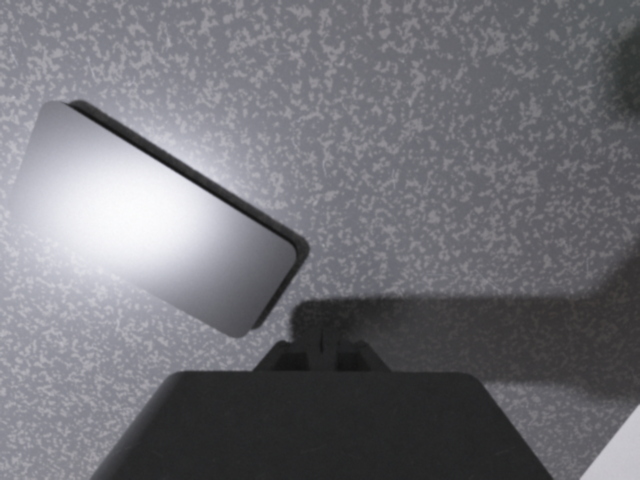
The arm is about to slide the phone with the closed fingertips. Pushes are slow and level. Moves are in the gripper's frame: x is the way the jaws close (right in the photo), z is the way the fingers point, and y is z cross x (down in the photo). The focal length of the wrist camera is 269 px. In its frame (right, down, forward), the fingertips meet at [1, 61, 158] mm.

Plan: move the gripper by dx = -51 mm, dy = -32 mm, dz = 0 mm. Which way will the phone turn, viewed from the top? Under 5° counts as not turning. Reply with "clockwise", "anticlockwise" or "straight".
straight
